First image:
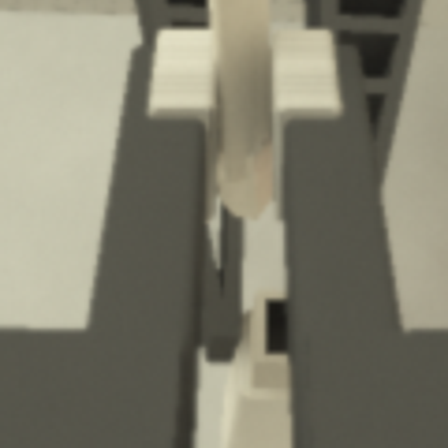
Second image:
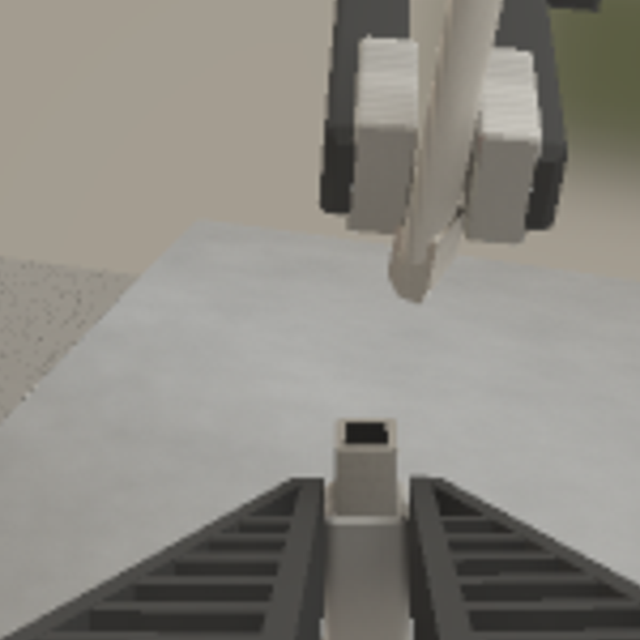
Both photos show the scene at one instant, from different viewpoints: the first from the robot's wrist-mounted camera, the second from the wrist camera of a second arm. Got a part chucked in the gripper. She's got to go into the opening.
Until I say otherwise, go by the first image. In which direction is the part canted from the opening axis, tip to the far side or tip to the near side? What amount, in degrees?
22° to the near side
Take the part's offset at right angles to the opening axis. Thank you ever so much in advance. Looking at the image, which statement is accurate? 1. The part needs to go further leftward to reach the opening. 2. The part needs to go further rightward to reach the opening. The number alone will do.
2
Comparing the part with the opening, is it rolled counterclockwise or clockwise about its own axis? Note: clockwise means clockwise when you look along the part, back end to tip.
Clockwise
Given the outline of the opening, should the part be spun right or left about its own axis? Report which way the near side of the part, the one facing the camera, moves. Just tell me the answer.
Right
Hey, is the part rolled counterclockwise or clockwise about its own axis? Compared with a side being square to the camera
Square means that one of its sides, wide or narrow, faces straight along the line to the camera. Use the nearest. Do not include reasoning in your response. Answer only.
Clockwise
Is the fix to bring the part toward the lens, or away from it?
Toward the lens, 5.3 mm.
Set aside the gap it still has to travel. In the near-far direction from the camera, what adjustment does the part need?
Move it nearer the camera.
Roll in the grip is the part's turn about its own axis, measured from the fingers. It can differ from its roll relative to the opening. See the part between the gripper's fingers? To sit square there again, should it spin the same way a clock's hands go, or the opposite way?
It should spin the opposite way to a clock's hands, by 25°.
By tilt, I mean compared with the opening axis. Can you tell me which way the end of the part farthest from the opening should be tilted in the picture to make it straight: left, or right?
Right
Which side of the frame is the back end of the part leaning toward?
Left
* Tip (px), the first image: (253, 208)
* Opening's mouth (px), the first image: (284, 326)
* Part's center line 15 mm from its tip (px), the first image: (247, 107)
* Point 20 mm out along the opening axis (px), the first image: (302, 258)
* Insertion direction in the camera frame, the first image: [-0.07, 0.64, 0.77]
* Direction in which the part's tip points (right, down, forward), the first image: [0.07, 0.89, 0.44]
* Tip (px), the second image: (417, 291)
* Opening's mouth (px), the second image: (366, 433)
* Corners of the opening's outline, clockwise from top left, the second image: (345, 422), (386, 422), (387, 445), (344, 445)
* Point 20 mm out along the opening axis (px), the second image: (365, 281)
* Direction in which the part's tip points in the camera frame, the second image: [-0.14, 0.74, 0.65]
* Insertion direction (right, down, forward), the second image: [0.00, 0.95, 0.30]
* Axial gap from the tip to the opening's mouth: 20.5 mm
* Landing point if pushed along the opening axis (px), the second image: (415, 451)
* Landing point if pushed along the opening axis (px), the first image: (240, 282)
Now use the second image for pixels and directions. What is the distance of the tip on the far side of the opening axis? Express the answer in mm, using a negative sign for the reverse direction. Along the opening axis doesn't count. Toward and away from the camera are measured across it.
-6.4
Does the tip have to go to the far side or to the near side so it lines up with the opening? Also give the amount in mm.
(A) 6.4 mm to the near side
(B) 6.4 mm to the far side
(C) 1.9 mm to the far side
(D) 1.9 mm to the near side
B
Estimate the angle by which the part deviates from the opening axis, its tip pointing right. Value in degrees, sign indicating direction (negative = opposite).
-8
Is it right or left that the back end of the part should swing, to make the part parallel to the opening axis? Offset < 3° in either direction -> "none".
Left
